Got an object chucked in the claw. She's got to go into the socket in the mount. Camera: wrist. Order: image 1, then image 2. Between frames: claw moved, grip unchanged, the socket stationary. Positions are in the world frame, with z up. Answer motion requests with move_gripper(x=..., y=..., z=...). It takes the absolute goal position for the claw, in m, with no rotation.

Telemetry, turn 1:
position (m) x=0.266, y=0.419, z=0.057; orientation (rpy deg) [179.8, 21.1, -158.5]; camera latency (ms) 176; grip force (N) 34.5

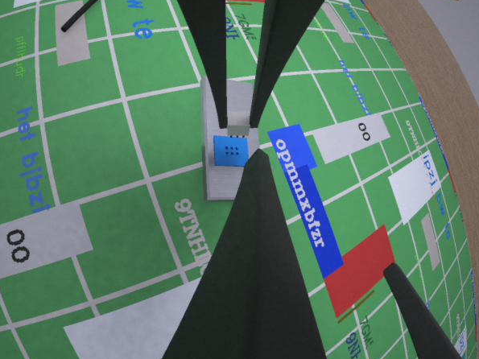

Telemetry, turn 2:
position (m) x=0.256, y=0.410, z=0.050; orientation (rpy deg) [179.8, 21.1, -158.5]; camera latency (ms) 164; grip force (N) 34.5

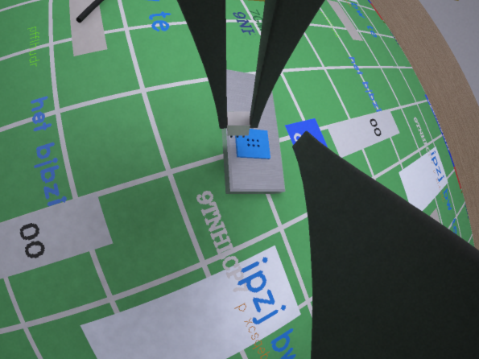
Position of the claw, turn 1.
x=0.266, y=0.419, z=0.057
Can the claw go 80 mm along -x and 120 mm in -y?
move_gripper(x=0.176, y=0.290, z=0.050)
